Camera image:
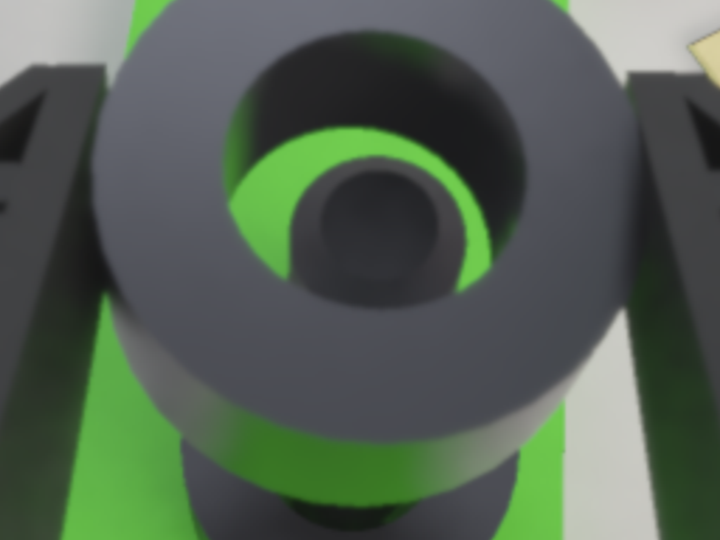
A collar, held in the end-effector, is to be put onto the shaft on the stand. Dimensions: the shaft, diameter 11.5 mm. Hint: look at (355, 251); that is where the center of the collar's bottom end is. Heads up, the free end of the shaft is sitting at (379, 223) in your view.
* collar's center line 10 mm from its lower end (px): (371, 182)
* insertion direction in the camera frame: [-0.06, 0.55, 0.84]
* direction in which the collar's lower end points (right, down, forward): [-0.10, 0.53, 0.84]
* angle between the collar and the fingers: 66°
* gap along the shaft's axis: 3 mm
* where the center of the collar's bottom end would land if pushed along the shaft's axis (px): (353, 271)
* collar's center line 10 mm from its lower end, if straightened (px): (362, 180)
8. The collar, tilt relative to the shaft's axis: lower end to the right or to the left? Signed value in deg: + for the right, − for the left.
-3
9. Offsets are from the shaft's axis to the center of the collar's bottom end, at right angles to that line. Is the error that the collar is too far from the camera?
No
